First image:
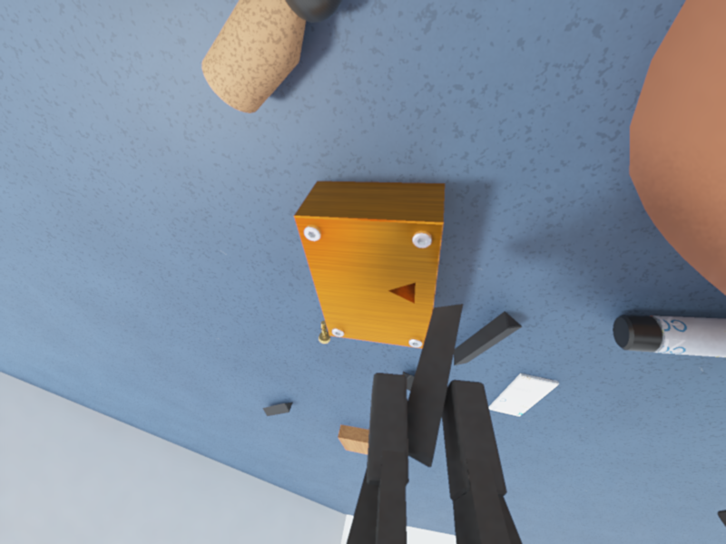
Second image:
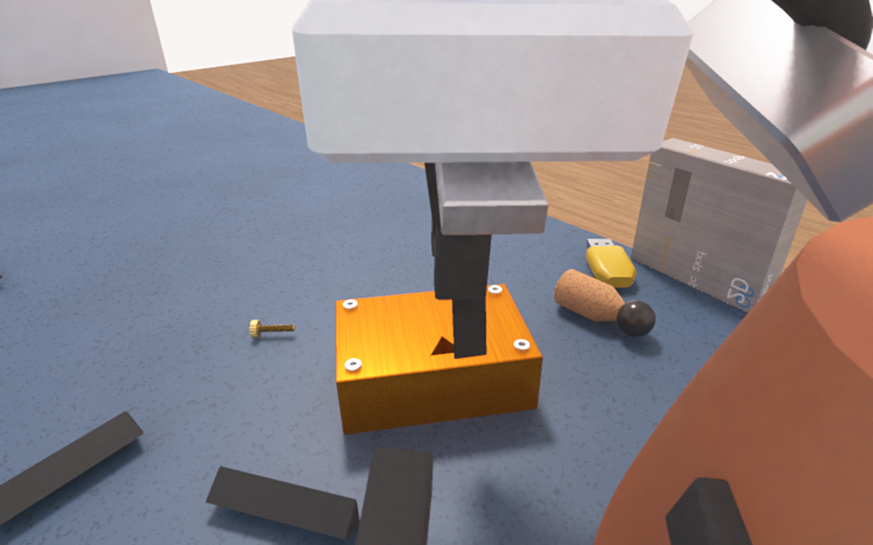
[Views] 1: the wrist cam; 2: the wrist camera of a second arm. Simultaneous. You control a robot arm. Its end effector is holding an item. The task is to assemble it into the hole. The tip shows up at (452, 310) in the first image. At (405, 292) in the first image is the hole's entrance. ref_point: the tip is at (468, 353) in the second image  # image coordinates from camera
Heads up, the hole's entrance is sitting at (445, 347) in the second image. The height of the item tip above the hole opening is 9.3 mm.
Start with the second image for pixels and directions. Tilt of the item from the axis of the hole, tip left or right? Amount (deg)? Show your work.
Tip at (468, 353)
10 mm back along its center line: (467, 323)
If it were straight, that would be at (468, 326)
The difference has a component of 1.3 px left
At about 3.47 px/mm, that's 1.3 / 3.47 = 0.4 mm
Its tail end leans asin(0.4 / 10) = 2° that way, so its tip points right
=> 2 degrees right
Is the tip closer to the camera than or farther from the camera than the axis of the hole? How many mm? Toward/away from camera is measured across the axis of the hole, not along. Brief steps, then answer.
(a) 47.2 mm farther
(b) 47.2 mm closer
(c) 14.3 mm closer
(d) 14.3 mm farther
The second image: tip at (468, 353), hole at (445, 347)
The first image: tip at (452, 310), hole at (405, 292)
Let g be the gap along the axis, d the offset away from the second image's camera, and s the offset to the right in the second image
s ≈ 7.2 mm
In the second image it looks -1.7 mm out along the axis: 0.78 g + 0.62 d - 0.02 s = -1.7
In the first image it looks 14.9 mm across the axis (right is positive): -0.99 d + 0.11 s = 14.9
Solving: g = 9.3 mm, d = -14.3 mm
=> c
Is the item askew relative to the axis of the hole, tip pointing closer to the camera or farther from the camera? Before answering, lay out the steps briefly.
If it were straight, the item would be seen about 51° from end-on
It's seen about 60° from end-on
Its tail end leans 60 - 51 = 9° farther from the camera, so its tip points closer to the camera
=> closer
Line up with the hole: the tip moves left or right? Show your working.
Tip at (468, 353), hole at (445, 347)
Gap along the axis ≈ 9.3 mm
Pushed straight in, it lands at (467, 377)
Its miss has a component of 22.6 px right
Scale that way ≈ 3.16 px/mm
Offset = 22.6 / 3.16 = 7.2 mm
=> left
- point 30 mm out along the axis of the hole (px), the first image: (394, 370)
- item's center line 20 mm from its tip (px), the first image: (439, 367)
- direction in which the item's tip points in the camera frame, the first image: [0.36, -0.67, 0.64]
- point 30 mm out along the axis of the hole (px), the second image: (444, 268)
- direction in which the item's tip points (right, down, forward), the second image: [0.04, 0.93, 0.37]
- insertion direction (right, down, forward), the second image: [0.01, 0.86, 0.51]
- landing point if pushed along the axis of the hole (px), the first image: (452, 288)
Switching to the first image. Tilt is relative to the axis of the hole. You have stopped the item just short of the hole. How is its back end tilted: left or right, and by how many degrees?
Left, 9°
